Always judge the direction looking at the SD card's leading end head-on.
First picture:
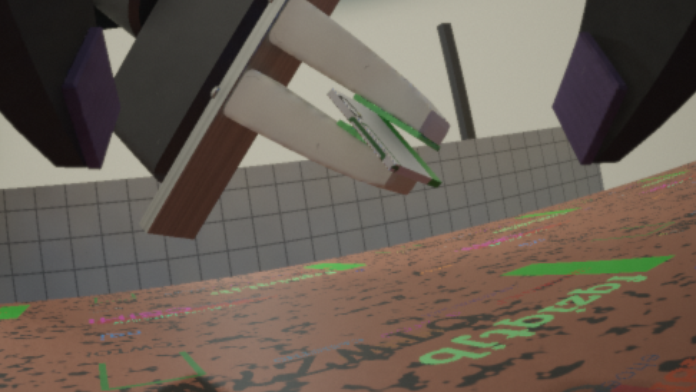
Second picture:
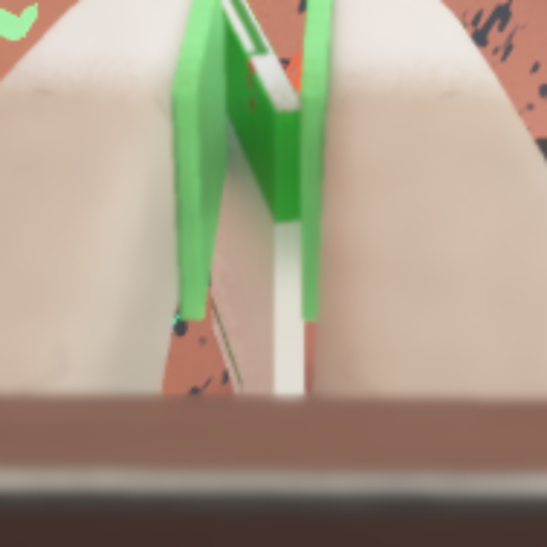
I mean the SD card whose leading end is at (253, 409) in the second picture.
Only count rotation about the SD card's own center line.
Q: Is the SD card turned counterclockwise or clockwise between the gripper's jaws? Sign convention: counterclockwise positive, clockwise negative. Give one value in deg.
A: -15
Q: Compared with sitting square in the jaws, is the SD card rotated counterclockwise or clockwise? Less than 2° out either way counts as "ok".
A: Clockwise
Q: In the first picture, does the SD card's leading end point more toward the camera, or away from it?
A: Toward
